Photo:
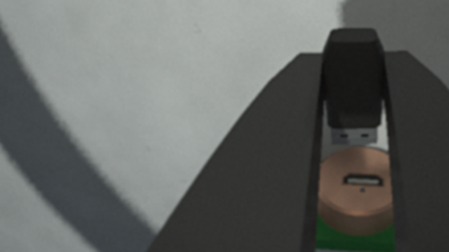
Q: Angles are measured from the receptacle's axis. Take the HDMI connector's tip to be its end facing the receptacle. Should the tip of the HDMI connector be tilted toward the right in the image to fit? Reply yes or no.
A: no
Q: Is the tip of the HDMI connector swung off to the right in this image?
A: Yes.
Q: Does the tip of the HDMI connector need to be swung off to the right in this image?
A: No.
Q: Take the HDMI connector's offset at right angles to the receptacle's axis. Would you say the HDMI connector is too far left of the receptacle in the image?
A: Yes
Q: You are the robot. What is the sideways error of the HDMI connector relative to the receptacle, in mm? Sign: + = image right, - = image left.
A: -3.7 mm
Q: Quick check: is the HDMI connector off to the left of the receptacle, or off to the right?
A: It's off to the left.
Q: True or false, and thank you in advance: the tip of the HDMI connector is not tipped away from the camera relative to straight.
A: False
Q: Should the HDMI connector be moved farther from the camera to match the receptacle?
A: Yes
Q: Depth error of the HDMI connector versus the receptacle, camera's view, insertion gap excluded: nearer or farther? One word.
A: nearer
